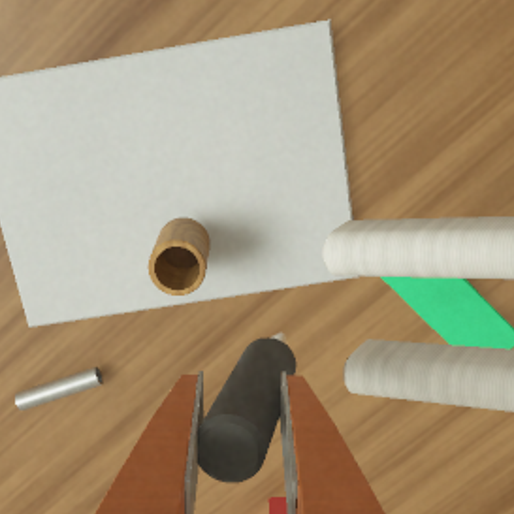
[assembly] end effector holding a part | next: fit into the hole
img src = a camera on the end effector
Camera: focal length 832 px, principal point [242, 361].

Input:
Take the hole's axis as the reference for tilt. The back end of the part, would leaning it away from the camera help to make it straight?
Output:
Yes
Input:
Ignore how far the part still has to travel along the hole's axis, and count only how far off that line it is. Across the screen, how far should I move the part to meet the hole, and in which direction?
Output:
27.0 mm to the left
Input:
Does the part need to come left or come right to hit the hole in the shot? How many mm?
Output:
Left, 27.0 mm
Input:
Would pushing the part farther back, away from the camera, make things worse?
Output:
Yes
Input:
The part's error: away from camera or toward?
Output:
Away from the camera.
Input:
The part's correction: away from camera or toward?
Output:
Toward the camera.
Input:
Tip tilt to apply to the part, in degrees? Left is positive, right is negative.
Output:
+9.6°
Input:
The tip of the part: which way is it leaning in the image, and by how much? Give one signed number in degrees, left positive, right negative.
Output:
-9.6°
